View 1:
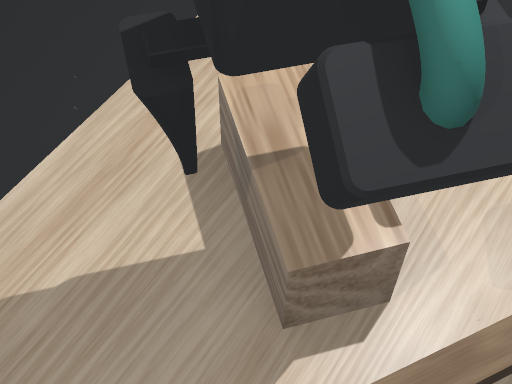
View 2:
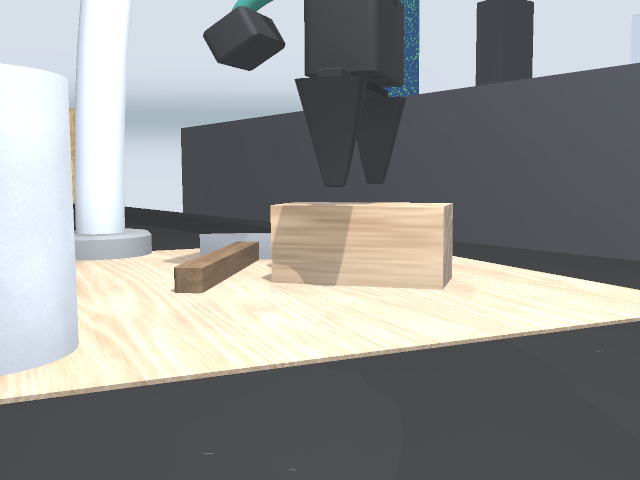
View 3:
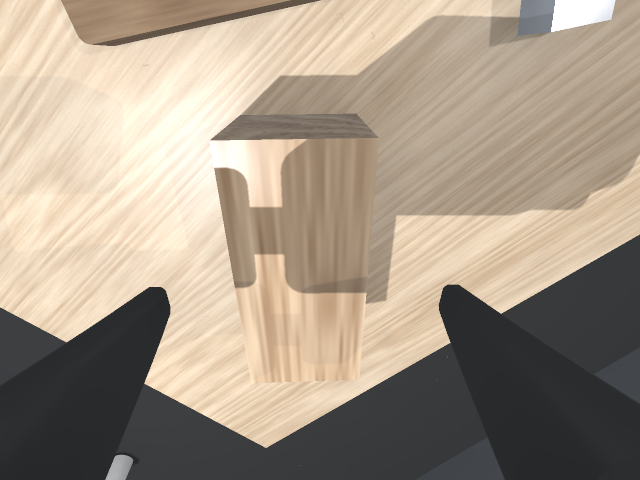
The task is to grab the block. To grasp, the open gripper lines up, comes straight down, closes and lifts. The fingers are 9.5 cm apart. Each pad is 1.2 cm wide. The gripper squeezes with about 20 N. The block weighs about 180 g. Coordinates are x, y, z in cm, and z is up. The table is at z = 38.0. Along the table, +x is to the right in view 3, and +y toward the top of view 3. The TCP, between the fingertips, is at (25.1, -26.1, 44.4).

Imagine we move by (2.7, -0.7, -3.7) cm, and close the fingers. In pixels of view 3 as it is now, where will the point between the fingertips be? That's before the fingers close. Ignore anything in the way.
(365, 256)

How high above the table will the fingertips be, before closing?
2.7 cm

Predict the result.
A finger hits the block on the way in.
